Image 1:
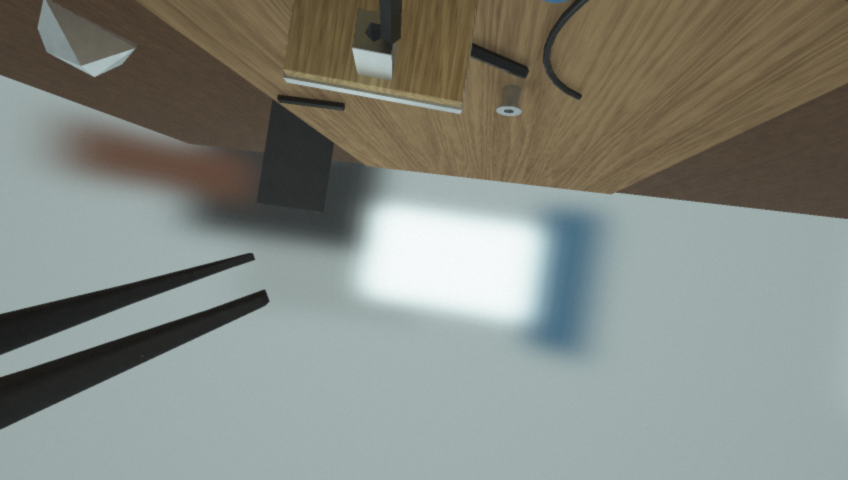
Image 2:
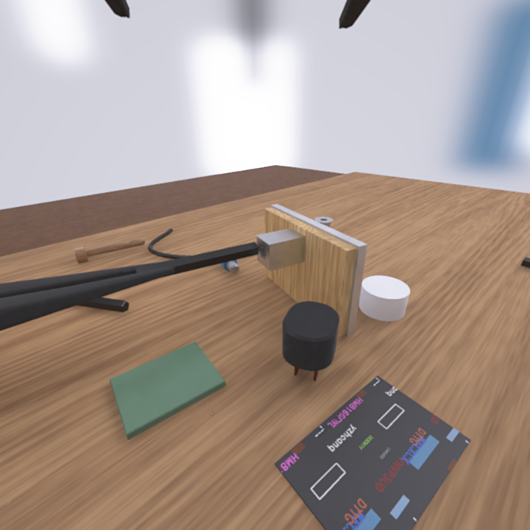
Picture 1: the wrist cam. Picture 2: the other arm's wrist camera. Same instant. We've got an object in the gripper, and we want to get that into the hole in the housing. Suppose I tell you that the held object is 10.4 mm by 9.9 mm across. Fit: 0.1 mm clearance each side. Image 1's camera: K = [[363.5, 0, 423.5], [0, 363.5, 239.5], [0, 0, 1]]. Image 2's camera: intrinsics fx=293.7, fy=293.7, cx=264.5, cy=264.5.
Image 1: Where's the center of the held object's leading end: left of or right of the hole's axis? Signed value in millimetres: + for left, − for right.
-8

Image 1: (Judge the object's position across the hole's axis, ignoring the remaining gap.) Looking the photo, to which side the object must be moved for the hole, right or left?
Left

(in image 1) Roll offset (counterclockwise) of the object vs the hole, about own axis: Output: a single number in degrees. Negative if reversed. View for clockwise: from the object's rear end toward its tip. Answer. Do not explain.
+10

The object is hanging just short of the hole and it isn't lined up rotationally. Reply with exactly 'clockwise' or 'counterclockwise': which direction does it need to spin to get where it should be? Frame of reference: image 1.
clockwise

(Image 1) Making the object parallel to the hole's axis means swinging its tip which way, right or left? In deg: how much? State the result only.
0 degrees

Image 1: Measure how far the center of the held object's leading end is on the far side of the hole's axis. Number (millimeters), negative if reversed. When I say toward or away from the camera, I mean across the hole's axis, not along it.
-3

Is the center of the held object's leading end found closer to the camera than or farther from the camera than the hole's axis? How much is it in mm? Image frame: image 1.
3 mm closer

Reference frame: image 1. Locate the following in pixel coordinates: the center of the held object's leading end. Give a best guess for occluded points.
[391, 35]

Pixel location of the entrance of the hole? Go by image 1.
[375, 31]

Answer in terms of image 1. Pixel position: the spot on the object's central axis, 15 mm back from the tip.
[390, 19]

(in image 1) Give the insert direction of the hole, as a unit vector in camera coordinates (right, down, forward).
[-0.08, 0.00, 1.00]

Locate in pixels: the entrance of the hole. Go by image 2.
[262, 253]

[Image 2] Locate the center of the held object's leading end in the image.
[256, 248]

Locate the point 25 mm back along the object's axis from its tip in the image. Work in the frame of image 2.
[226, 255]

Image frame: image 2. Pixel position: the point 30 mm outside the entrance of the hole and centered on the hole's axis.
[226, 261]

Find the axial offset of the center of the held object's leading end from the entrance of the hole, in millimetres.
1

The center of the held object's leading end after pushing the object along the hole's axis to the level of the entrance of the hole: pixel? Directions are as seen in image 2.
[257, 247]

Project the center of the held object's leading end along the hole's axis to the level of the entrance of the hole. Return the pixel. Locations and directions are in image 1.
[391, 36]
